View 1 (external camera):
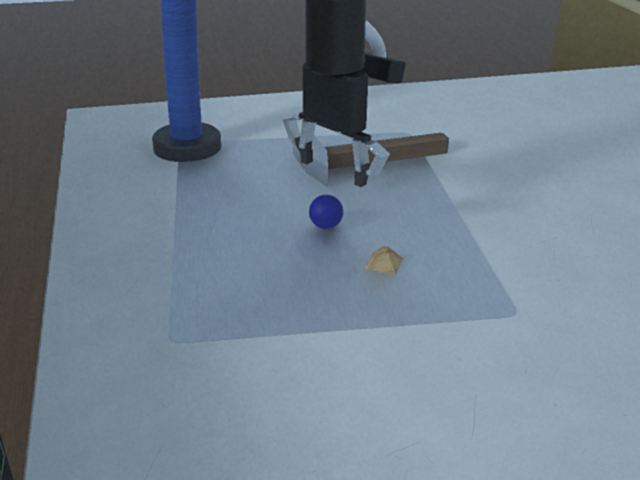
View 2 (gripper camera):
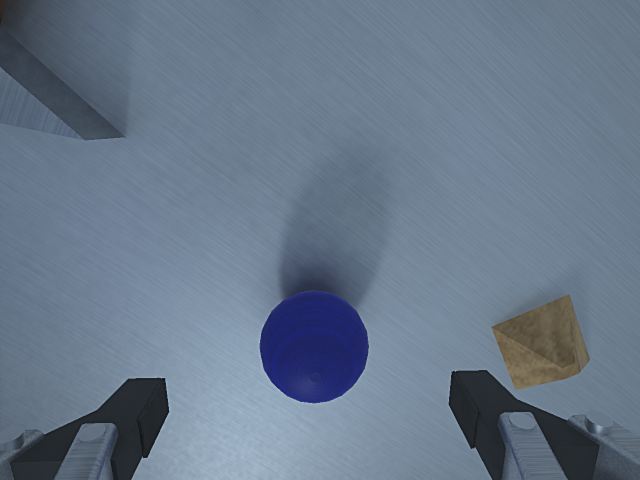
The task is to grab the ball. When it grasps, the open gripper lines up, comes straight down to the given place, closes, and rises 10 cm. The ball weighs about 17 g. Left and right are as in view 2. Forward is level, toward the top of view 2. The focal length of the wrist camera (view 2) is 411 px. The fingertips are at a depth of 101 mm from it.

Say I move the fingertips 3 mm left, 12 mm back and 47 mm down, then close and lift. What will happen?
It's held firmly, and lifts cleanly.

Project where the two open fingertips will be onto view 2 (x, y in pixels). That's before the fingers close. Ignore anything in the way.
(205, 340) and (396, 336)

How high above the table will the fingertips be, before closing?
14 mm

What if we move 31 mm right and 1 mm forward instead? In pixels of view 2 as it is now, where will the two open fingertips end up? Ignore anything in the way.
(297, 389) and (575, 382)

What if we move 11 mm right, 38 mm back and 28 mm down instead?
(239, 438) and (444, 432)

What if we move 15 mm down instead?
(185, 359) and (431, 354)

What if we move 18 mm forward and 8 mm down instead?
(170, 313) and (445, 308)
